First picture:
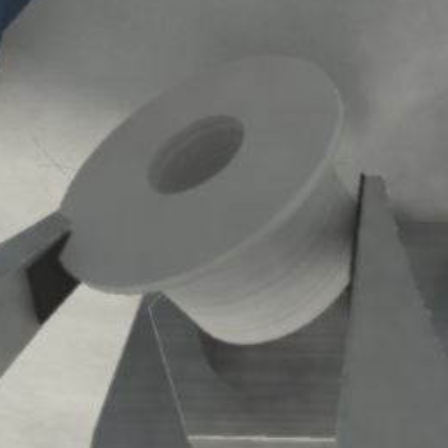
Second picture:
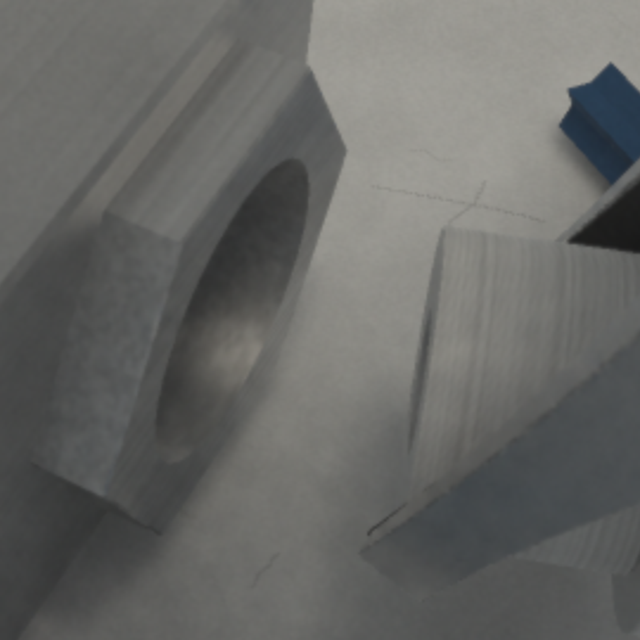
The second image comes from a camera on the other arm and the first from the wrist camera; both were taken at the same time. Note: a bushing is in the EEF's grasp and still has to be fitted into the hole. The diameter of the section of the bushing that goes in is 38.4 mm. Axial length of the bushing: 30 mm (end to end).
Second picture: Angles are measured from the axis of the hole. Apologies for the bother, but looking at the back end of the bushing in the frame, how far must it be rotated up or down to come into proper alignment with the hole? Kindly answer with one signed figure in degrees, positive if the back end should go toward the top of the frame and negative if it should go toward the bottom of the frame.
-15°
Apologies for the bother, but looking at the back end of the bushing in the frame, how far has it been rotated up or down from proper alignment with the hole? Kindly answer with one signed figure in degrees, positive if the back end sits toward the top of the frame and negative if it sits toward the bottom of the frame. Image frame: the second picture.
+15°
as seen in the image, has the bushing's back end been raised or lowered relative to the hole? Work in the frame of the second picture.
it's been raised.
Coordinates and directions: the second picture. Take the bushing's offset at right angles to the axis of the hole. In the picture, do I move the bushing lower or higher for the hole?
Move it lower in the picture.
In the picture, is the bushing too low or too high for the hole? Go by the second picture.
It's too high in the picture.
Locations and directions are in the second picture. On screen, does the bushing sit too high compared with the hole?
Yes
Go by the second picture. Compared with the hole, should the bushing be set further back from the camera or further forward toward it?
Further back
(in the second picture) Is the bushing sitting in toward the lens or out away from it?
in
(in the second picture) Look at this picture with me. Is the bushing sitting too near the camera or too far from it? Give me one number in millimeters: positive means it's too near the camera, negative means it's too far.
+1.9 mm
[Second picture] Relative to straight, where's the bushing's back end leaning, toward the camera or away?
It's leaning away from the camera.
